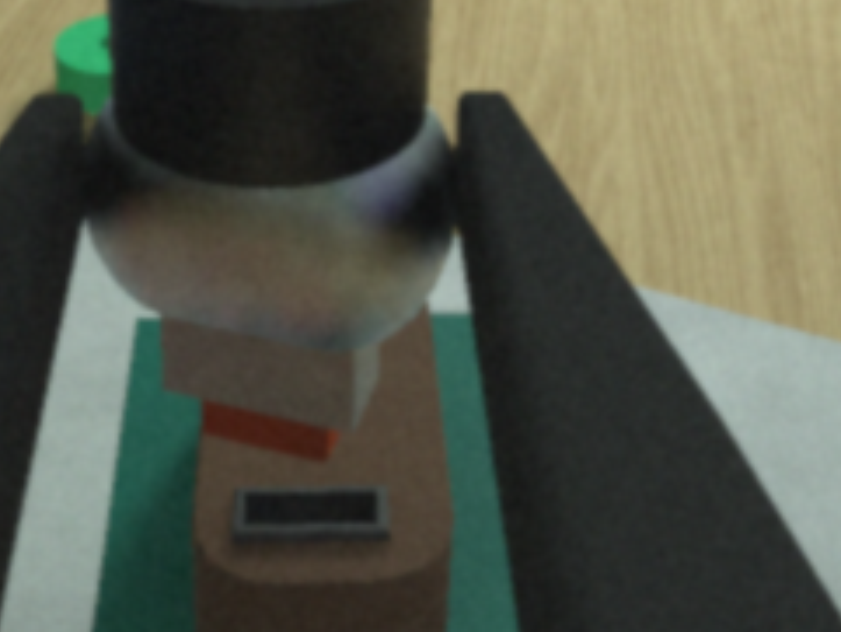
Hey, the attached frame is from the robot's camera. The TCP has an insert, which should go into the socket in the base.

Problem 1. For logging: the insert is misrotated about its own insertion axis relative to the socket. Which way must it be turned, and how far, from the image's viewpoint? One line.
counterclockwise 20 degrees

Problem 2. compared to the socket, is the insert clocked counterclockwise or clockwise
clockwise

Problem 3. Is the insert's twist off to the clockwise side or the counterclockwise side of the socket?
clockwise

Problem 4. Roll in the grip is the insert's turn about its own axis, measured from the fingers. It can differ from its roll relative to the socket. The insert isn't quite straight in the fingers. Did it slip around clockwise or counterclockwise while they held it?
It slipped around clockwise, 20 degrees.

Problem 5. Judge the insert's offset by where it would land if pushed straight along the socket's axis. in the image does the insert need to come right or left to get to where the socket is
right

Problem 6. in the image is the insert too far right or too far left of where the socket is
too far left

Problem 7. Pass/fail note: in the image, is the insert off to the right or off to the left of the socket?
Off to the left
